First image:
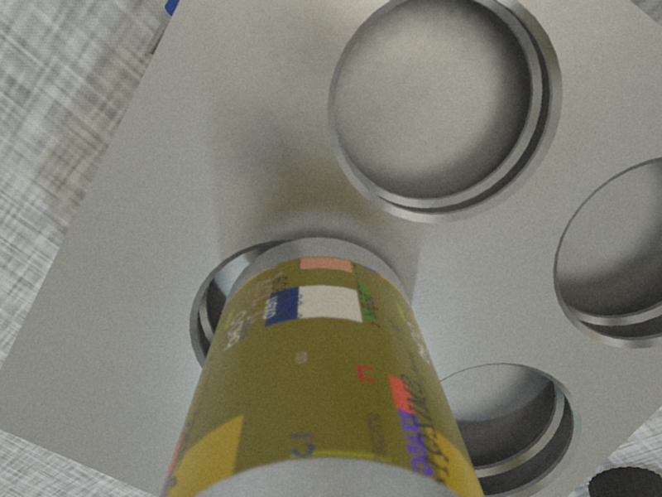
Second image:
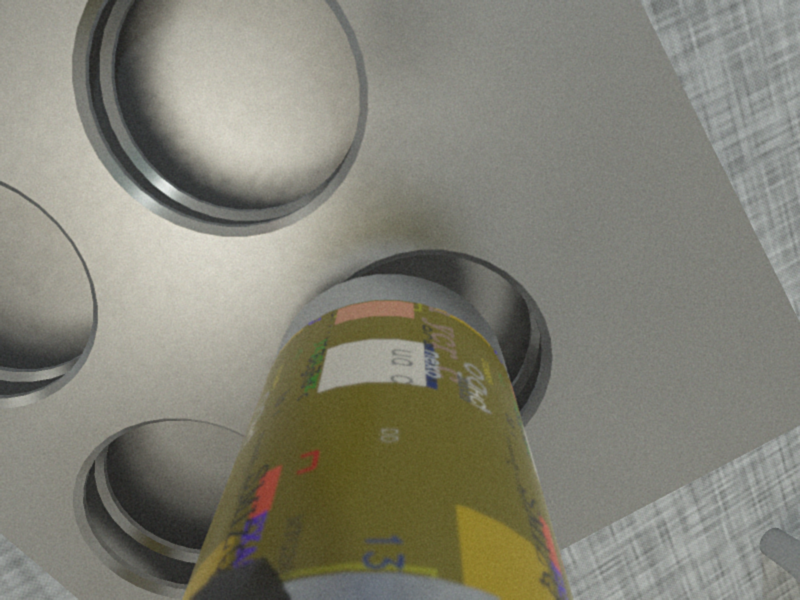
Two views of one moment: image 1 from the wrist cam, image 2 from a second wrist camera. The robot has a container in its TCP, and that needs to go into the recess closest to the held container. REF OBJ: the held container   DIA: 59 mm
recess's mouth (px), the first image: [290, 333]
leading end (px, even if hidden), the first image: [317, 323]
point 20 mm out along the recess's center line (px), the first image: [286, 369]
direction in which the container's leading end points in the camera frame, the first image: [-0.03, -0.35, 0.94]
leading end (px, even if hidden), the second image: [390, 377]
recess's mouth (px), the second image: [428, 367]
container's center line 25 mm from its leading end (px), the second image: [387, 433]
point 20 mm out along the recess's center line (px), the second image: [433, 407]
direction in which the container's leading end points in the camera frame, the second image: [0.01, -0.40, 0.92]
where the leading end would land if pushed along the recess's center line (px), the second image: [390, 372]
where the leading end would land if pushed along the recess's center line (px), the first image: [317, 319]

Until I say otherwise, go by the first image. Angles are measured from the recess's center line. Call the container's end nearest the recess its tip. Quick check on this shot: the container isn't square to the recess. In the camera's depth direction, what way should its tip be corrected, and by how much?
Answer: Toward the camera, 2°

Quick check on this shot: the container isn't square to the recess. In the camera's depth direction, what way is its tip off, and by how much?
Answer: Away from the camera, 2°

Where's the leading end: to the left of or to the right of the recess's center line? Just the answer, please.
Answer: right

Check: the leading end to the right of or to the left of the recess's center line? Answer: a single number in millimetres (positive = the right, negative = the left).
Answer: 8.5

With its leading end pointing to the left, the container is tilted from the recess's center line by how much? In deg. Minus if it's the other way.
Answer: 1

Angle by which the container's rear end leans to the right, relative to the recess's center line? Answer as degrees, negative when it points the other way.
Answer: 1

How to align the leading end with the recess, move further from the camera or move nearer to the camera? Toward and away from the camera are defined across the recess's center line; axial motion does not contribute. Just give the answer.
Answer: further

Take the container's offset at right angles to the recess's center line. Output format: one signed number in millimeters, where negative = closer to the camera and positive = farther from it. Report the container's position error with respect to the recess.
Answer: -5.7
